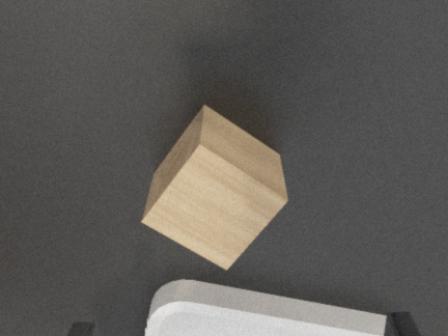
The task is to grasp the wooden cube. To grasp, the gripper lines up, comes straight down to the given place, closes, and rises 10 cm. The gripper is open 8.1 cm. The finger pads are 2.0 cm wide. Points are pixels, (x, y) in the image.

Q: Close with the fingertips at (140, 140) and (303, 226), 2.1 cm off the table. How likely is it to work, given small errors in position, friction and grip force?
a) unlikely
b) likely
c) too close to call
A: b
